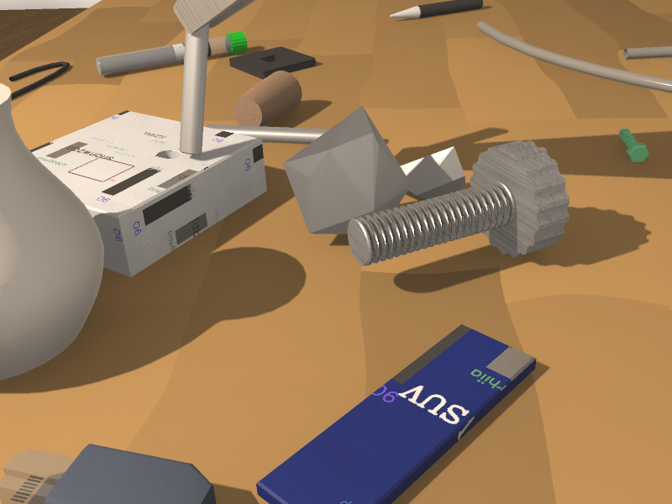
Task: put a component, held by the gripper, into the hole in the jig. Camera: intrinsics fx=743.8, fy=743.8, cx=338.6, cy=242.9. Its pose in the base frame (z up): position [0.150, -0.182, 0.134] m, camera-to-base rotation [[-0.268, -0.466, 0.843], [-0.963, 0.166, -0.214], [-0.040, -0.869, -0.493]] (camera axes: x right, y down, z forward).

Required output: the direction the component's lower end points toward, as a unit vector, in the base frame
[-0.19, 0.21, -0.96]
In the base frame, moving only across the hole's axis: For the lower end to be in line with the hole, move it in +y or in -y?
+y
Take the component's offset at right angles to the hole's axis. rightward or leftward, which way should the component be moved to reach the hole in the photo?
leftward
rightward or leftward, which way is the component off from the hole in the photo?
rightward
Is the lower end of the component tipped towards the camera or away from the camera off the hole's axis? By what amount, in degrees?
12° towards
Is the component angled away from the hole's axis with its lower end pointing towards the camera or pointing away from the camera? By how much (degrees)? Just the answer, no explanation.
12° towards
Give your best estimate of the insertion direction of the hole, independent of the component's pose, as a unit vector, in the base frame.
[0.00, 0.00, -1.00]
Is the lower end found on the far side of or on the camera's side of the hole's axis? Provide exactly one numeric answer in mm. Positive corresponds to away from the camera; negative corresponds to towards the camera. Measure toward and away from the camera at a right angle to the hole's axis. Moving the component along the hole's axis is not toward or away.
-8
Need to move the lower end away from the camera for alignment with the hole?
Yes
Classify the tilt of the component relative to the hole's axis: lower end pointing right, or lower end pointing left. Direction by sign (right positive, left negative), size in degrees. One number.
-12
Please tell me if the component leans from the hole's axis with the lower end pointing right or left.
Left
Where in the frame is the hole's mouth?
(169, 154)
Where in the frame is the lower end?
(190, 153)
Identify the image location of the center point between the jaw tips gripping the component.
(191, 19)
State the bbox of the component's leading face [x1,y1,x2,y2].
[180, 151, 200, 154]
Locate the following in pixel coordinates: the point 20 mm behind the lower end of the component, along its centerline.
(193, 100)
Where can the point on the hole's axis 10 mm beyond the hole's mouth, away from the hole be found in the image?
(165, 130)
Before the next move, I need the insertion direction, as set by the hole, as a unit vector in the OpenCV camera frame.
[0.04, 0.87, 0.49]
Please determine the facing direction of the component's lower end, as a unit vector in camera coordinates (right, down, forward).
[-0.11, 0.96, 0.26]
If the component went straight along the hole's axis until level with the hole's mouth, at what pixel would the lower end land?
(191, 159)
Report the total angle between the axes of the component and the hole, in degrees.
16
